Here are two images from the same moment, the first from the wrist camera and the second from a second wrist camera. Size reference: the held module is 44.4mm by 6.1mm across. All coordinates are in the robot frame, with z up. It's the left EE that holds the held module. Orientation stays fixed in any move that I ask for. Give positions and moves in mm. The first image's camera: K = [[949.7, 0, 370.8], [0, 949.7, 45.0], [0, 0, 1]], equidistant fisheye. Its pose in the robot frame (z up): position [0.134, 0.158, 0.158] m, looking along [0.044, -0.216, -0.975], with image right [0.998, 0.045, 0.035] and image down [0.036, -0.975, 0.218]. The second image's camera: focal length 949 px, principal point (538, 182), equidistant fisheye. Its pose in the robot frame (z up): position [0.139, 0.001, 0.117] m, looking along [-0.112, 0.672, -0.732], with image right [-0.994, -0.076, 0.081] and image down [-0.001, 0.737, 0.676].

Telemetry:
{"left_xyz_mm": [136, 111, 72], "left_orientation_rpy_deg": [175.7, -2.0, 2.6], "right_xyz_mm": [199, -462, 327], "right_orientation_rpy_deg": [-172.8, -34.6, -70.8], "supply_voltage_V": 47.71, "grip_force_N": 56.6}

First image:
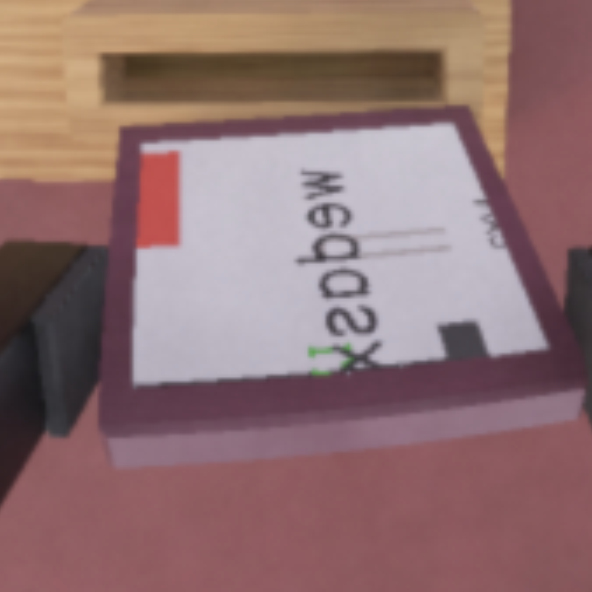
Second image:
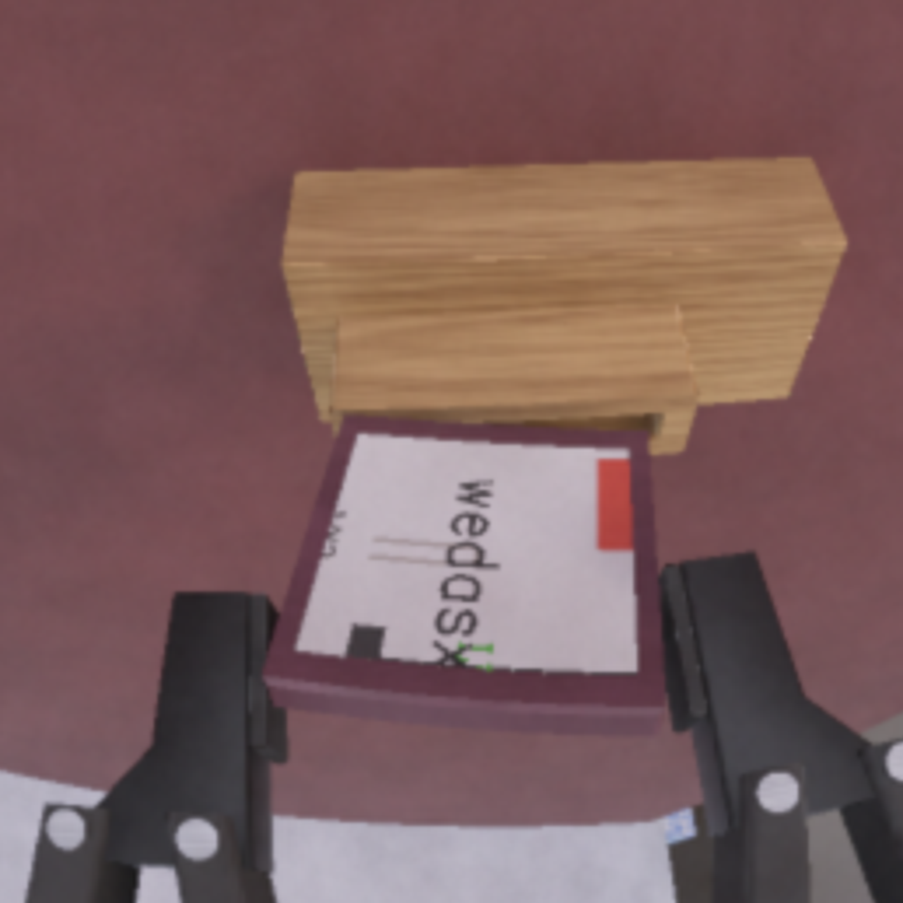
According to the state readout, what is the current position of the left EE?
[136, 111, 72]

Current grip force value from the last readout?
56.6 N

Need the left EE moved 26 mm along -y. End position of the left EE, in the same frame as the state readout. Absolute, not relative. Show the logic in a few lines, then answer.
Now at [136, 111, 72]
Move by [0, -26, 0]
x: 136 + 0 = 136
y: 111 - 26 = 85
z: 72 + 0 = 72
So: [136, 85, 72]

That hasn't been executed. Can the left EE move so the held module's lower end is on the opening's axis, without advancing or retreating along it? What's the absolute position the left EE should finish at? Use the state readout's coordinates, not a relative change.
[132, 117, 72]
